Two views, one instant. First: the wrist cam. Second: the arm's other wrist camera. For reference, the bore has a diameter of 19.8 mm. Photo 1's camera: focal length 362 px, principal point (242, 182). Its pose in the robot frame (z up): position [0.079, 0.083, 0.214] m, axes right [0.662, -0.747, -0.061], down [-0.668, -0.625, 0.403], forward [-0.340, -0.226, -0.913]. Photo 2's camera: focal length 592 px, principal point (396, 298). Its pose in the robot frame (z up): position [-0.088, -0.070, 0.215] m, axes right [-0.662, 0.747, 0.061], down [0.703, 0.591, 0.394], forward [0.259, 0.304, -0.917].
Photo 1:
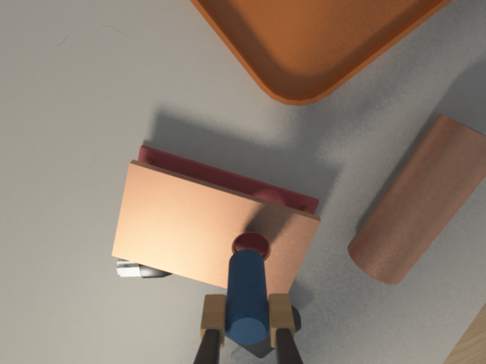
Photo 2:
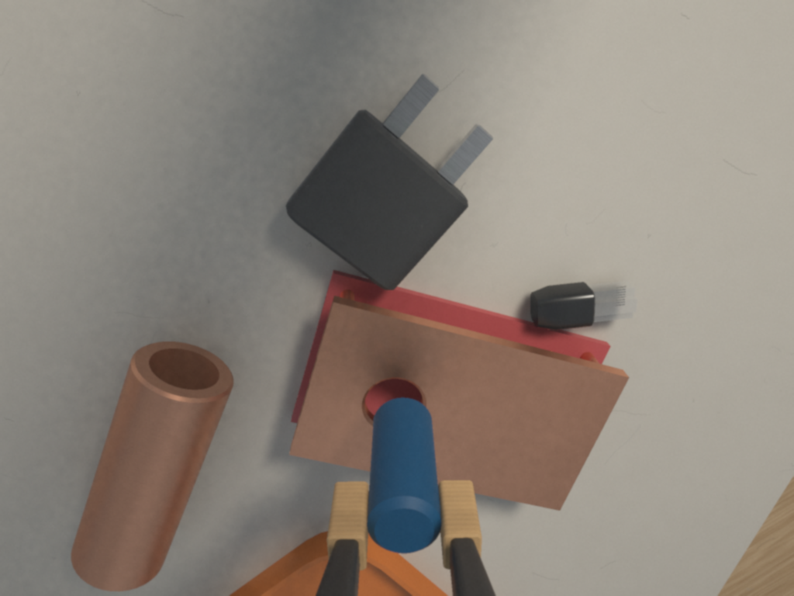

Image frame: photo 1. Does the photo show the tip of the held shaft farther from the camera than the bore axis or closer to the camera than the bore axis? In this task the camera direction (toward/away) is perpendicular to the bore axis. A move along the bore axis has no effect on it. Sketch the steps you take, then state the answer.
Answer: Photo 1: tip at (246, 261), bore at (251, 248)
Photo 2: tip at (402, 419), bore at (394, 405)
Let g be the gap along the axis, d the offset away from photo 1's camera, and s the offset to the right in photo 1
s ≈ -2.0 mm
In photo 1 it looks 7.0 mm out along the axis: 0.56 g + 0.83 d + 0.01 s = 7.0
In photo 2 it looks 4.5 mm out along the axis: 0.55 g - 0.82 d - 0.12 s = 4.5
Solving: g = 10.1 mm, d = 1.6 mm
So: Farther
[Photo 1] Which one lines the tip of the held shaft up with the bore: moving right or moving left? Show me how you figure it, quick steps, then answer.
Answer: Tip at (246, 261), bore at (251, 248)
Gap along the axis ≈ 10.1 mm
Pushed straight in, it lands at (247, 250)
Its miss has a component of 3.7 px left
Scale that way ≈ 1.81 px/mm
Offset = 3.7 / 1.81 = 2.0 mm
So: Right
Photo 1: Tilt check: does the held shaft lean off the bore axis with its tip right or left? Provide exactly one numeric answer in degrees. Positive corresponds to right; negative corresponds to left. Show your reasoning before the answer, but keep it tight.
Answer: Tip at (246, 261)
30 mm back along its center line: (247, 301)
If it were straight, that would be at (243, 302)
The difference has a component of 4.0 px right
At about 2.22 px/mm, that's 4.0 / 2.22 = 1.8 mm
Its back end leans asin(1.8 / 30) = 3° that way, so its tip points left
So: -3
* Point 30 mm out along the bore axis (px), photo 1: (248, 284)
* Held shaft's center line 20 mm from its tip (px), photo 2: (403, 459)
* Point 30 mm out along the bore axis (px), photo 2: (400, 463)
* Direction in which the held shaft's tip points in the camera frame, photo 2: [0.00, -0.40, 0.92]
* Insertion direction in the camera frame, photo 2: [-0.06, -0.39, 0.92]
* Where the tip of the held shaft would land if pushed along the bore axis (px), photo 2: (400, 401)
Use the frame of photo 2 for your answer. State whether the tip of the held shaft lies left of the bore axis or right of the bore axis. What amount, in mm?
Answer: 2.3 mm right
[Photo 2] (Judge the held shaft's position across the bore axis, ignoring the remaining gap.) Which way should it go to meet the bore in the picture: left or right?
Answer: Left
